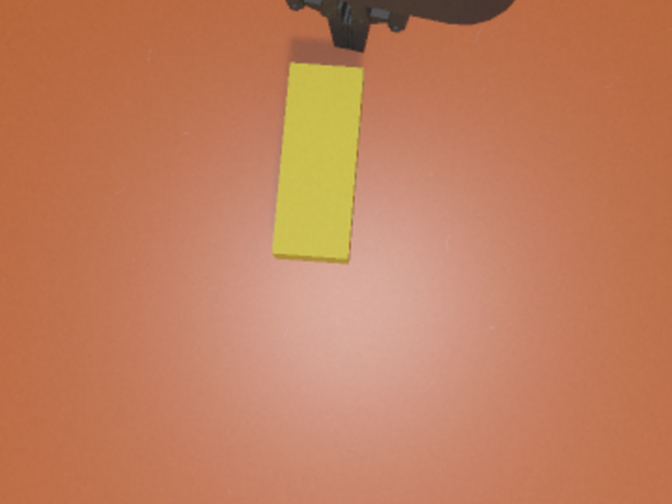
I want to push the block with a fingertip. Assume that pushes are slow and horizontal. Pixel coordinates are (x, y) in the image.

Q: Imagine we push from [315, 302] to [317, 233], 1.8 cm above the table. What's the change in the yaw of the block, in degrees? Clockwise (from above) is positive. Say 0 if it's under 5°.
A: 0
